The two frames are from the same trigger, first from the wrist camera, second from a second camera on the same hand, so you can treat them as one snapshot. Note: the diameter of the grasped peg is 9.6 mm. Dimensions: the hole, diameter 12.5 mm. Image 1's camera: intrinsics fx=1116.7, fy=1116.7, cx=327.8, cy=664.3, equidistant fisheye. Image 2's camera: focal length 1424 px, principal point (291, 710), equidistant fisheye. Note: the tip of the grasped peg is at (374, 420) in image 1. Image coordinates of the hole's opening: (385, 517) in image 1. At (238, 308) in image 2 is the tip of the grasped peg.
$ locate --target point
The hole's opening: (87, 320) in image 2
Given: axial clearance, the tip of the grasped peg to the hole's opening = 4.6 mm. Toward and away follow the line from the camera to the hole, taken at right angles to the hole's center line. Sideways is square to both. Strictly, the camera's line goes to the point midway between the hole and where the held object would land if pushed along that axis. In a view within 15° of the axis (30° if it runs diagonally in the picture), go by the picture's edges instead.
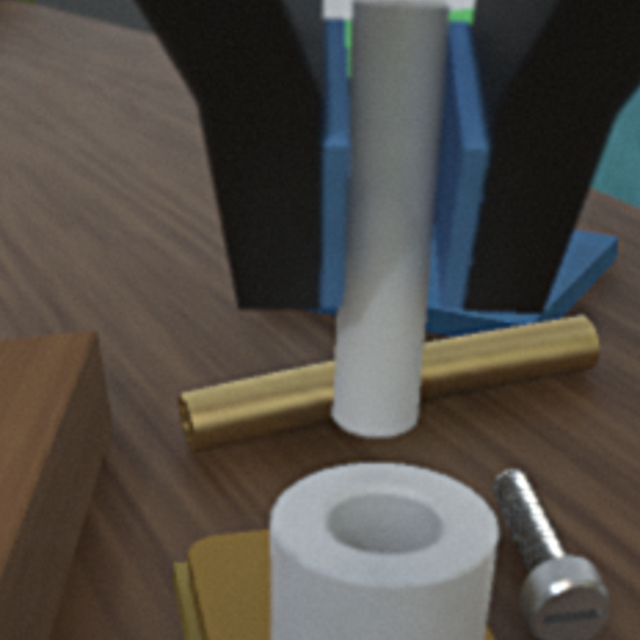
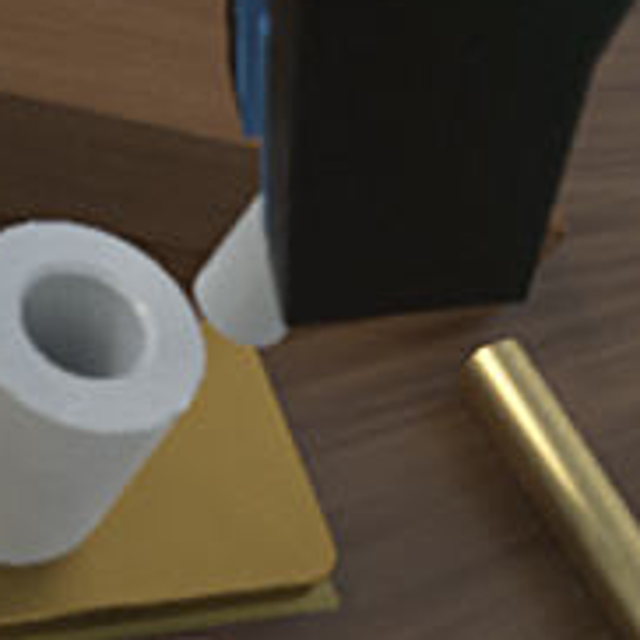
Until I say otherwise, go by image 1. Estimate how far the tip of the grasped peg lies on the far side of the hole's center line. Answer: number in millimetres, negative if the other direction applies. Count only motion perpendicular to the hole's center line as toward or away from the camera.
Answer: 13.2
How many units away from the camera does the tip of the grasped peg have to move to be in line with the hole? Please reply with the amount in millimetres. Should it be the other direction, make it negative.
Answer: -13.2
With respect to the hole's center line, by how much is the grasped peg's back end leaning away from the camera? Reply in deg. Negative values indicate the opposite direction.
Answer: 0
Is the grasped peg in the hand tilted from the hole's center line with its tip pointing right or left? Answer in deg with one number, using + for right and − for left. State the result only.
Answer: -1
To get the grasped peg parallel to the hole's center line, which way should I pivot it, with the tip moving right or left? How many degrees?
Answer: Right, 1 degree
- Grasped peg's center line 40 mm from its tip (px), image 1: (397, 70)
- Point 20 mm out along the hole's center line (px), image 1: (395, 343)
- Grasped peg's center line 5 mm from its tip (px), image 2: (264, 276)
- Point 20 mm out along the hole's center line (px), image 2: (180, 175)
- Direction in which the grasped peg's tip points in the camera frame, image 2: [-0.48, 0.37, 0.79]
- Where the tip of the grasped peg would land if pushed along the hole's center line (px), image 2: (216, 337)
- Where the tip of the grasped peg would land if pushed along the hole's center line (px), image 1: (372, 456)
